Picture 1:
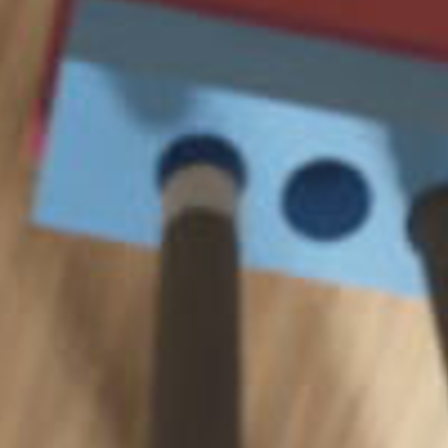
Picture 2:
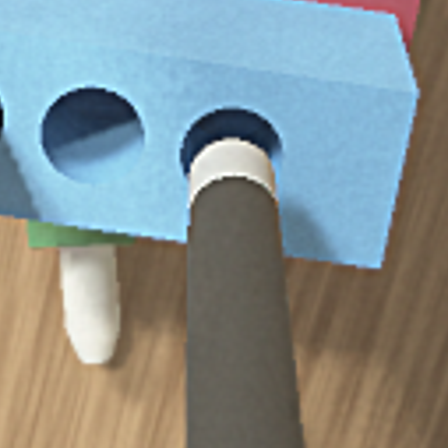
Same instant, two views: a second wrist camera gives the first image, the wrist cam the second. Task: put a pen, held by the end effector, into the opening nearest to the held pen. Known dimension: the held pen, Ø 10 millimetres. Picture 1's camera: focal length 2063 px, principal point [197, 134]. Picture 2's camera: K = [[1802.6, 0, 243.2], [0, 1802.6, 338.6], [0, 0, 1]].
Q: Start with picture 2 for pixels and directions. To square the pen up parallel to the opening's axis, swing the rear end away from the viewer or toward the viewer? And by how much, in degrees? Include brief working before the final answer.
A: If it were straight, the pen would be seen about 23° from end-on
It's seen about 20° from end-on
Its rear end leans 23 - 20 = 3° toward the viewer, so its leading end points away from the viewer
So: 3° away

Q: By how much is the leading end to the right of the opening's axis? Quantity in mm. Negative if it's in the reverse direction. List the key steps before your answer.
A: Leading end at [231, 177], opening at [231, 156]
Gap along the axis ≈ 7.1 mm
Pushed straight in, it lands at [231, 154]
Its miss has a component of 0.5 px to the left
Scale that way ≈ 8.4 px/mm
Offset = 0.5 / 8.4 = 0.1 mm
So: -0.1

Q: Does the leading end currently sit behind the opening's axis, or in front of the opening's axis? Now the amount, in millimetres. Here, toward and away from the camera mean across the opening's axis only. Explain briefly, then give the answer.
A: Picture 2: leading end at [231, 177], opening at [231, 156]
Picture 1: leading end at [201, 198], opening at [201, 175]
Let g be the gap along the axis, d the offset away from picture 2's camera, and s the offset to the right in picture 2
s ≈ -0.1 mm
In picture 2 it looks 2.5 mm out along the axis: 0.38 g + 0.93 d = 2.5
In picture 1 it looks 2.9 mm out along the axis: 0.38 g - 0.93 d - 0.01 s = 2.9
Solving: g = 7.1 mm, d = -0.2 mm
So: 0.2 mm in front

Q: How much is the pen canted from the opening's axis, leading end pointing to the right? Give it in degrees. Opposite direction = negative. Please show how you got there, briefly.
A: Leading end at [231, 177]
50 mm back along its center line: [241, 370]
If it were straight, that would be at [238, 392]
The difference has a component of 2.8 px to the right
At about 11.02 px/mm, that's 2.8 / 11.02 = 0.3 mm
Its rear end leans asin(0.3 / 50) = 0° that way
So: 0
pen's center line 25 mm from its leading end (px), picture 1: [198, 291]
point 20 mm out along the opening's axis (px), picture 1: [200, 238]
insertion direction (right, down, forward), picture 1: [0.01, -0.36, 0.93]
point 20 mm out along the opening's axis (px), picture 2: [234, 225]
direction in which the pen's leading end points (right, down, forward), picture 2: [-0.02, -0.43, 0.90]
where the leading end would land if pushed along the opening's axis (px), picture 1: [201, 177]

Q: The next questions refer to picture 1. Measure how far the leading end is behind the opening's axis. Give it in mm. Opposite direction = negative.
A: 0.2
